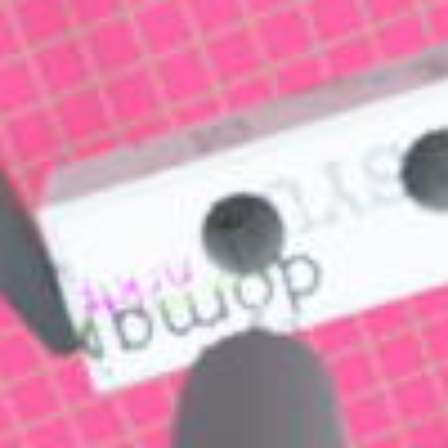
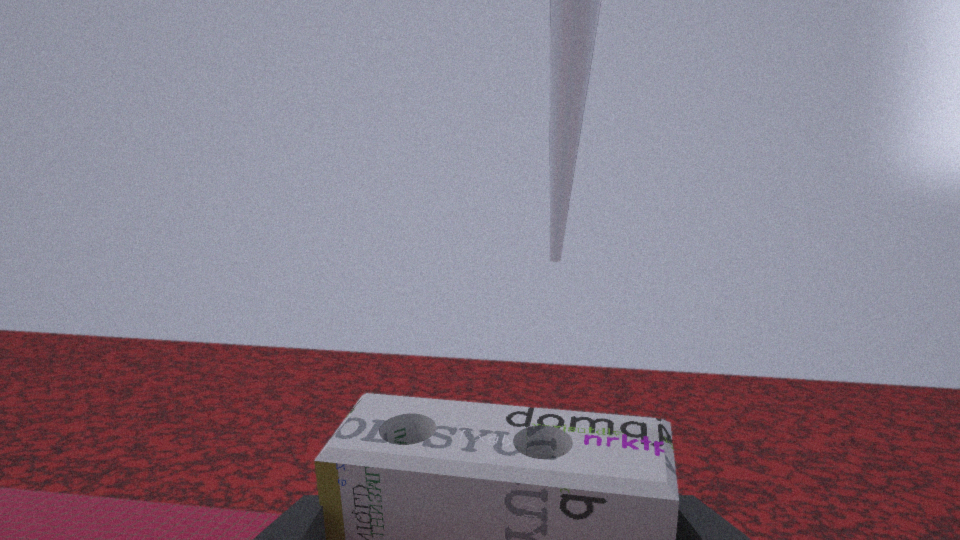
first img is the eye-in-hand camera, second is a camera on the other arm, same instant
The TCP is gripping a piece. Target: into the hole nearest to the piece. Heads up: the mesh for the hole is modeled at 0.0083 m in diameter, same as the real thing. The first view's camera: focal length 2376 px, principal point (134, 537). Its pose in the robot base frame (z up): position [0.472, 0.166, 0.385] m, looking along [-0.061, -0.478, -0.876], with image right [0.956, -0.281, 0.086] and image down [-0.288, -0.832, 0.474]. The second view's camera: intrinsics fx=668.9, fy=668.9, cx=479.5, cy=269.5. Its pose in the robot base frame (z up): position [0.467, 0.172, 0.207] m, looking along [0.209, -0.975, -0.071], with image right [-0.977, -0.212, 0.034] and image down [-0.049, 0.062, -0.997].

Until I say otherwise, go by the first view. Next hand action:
Tilt the piece's rear end 3.8° right, pivoting on its leading end. Shift the piece 0.0037 m up in the image. Then guide it straight in.
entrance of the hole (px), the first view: (243, 235)
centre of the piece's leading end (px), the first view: (261, 314)
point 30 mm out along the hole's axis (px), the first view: (263, 277)
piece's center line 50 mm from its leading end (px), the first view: (257, 431)
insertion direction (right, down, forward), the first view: [-0.01, -0.24, 0.97]
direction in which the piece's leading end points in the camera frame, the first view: [0.06, -0.24, 0.97]
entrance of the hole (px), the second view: (542, 441)
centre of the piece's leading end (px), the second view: (554, 259)
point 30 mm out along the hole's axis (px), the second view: (544, 233)
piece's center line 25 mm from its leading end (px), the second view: (570, 60)
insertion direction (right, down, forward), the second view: [0.02, 0.95, 0.32]
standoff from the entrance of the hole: 0.0254 m
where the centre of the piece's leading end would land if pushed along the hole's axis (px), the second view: (552, 428)
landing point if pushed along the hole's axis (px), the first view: (244, 274)
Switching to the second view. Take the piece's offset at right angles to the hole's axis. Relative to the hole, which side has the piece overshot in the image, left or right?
Right
